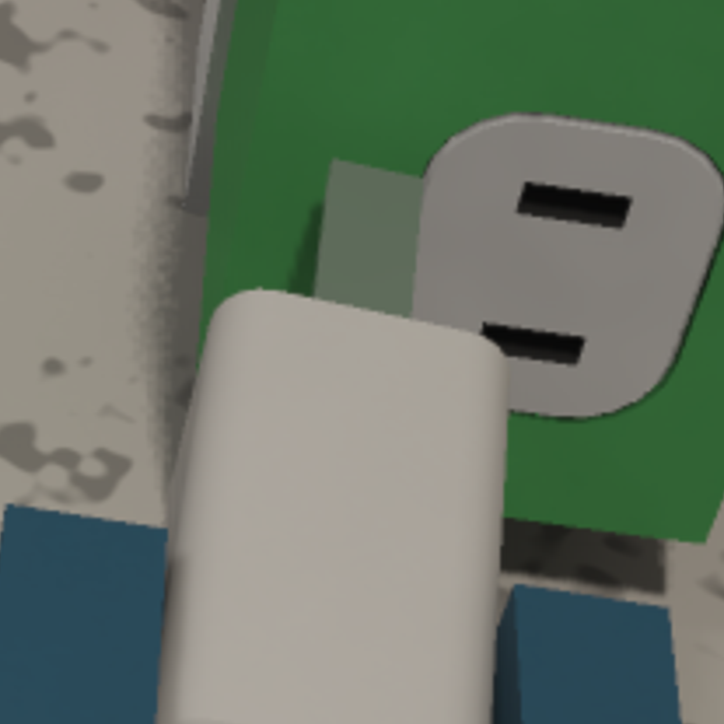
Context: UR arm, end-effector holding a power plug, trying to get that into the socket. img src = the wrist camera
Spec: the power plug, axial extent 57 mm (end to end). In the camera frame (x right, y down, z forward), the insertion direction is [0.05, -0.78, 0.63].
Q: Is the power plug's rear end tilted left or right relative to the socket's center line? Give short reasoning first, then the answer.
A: Tip at (354, 246)
30 mm back along its center line: (319, 558)
If it were straight, that would be at (346, 559)
The difference has a component of 27.1 px left
At about 16.17 px/mm, that's 27.1 / 16.17 = 1.7 mm
Its rear end leans asin(1.7 / 30) = 3° that way, so its tip points right
So: Left

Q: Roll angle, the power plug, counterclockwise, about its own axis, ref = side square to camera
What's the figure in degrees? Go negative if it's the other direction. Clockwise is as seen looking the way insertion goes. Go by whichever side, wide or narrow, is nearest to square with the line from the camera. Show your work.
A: Across its tip, its midline runs from (310, 236) to (399, 255)
Square to the camera, that would run from (309, 241) to (400, 250)
So it's rolled about 8° clockwise
So: -8

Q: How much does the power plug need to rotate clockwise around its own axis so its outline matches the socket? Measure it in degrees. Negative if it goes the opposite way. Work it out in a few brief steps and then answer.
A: Across its tip, its midline runs from (310, 236) to (399, 255)
Matched to the socket, that would run from (309, 237) to (399, 254)
So it's rolled about 2° clockwise
So: -2

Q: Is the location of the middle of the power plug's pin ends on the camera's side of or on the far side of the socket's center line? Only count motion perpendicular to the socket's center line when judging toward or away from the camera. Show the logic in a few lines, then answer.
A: Tip at (354, 246), socket at (551, 276)
Gap along the axis ≈ 2.5 mm
Pushed straight in, it lands at (355, 222)
Its miss has a component of 59.8 px towards the camera
Scale that way ≈ 11.29 px/mm
Offset = 59.8 / 11.29 = 5.3 mm
So: Camera's side
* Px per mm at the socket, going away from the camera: 11.1
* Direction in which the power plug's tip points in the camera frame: [0.11, -0.77, 0.62]
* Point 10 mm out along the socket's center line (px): (556, 372)
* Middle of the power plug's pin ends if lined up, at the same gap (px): (552, 300)
